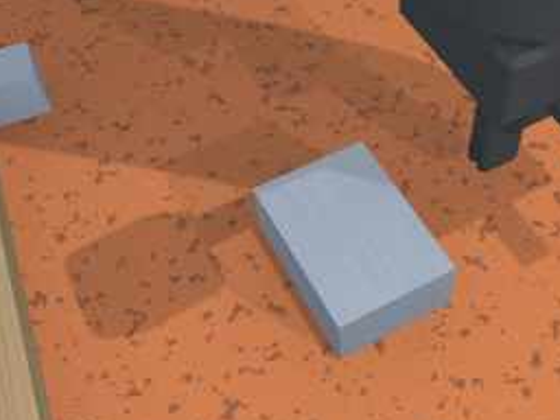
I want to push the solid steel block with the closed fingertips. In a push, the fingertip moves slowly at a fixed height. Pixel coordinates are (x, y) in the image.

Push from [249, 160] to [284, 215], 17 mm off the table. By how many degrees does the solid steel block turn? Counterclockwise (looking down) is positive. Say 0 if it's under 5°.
9
